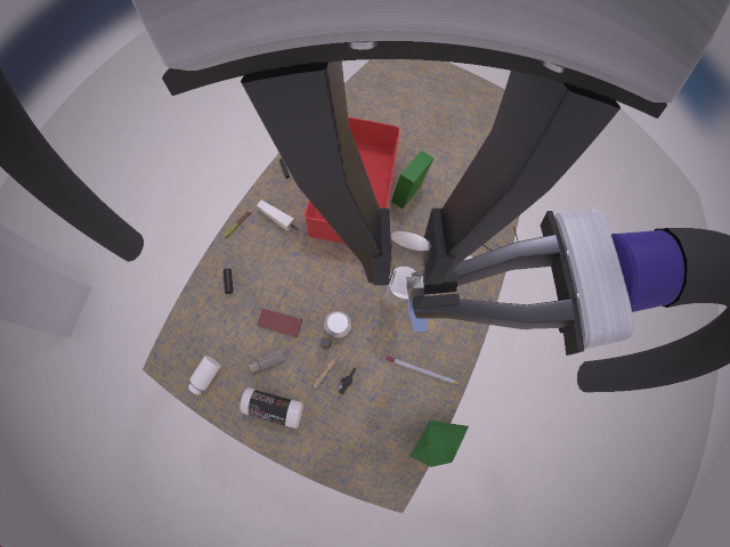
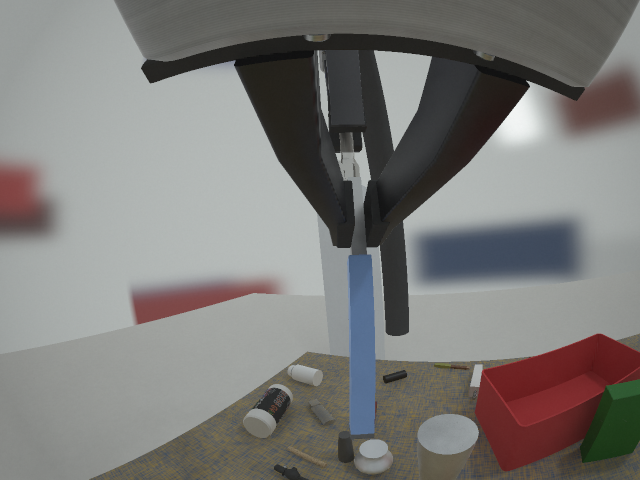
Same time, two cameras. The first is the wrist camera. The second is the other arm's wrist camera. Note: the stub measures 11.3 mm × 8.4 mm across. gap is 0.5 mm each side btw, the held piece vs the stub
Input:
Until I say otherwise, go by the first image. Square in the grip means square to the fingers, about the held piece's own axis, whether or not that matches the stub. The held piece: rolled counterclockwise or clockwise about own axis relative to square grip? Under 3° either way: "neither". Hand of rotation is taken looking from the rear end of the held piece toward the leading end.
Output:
clockwise
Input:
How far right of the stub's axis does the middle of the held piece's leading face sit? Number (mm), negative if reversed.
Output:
-8.9
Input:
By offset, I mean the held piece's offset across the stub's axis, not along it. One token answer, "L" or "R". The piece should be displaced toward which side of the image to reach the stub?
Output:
R
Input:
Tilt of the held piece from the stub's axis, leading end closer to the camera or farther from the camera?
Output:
farther
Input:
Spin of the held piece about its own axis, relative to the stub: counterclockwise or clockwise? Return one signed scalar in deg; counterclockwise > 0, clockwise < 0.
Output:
-20
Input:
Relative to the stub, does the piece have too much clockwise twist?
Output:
Yes.
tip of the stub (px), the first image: [414, 282]
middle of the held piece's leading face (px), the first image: [401, 284]
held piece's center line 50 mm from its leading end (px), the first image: [408, 251]
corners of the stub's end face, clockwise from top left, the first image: [406, 276], [422, 275], [423, 287], [406, 288]
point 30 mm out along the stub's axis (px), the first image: [412, 264]
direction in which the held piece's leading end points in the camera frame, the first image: [0.05, 0.36, 0.93]
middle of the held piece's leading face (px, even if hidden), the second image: [349, 184]
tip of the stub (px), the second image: [353, 181]
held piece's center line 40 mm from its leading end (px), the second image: [346, 135]
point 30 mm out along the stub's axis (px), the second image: [350, 145]
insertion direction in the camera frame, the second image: [0.01, 0.95, -0.30]
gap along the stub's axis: 2.7 mm
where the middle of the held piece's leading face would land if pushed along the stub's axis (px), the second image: [349, 187]
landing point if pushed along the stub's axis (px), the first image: [402, 286]
